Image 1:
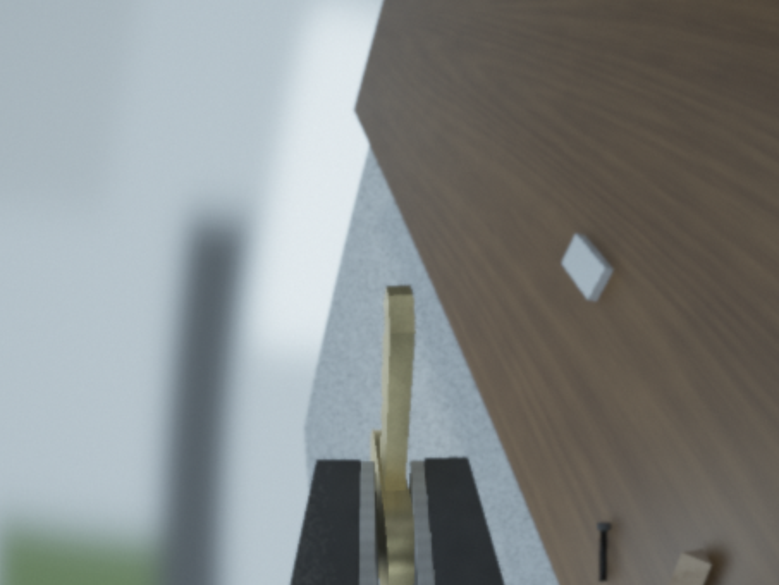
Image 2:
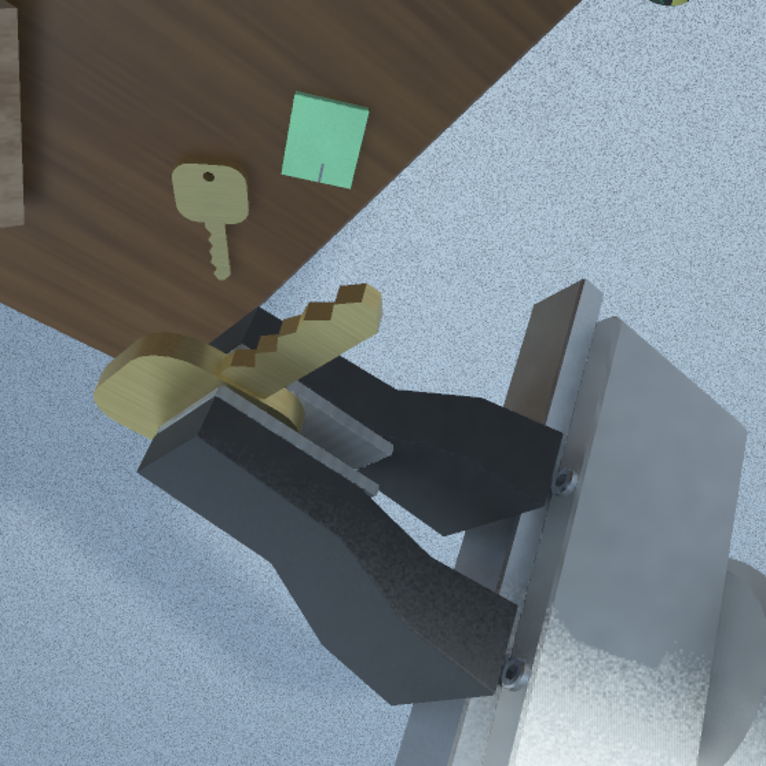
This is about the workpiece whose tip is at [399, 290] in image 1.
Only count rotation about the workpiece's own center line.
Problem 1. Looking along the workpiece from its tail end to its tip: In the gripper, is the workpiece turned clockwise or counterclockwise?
Clockwise
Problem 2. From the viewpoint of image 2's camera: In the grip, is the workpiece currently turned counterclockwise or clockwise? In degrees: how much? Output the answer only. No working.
5° counterclockwise
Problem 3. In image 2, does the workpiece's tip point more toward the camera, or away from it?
Toward
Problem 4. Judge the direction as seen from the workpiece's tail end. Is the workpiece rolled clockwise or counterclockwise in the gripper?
Clockwise
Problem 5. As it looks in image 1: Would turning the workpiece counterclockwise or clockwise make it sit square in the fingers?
Clockwise
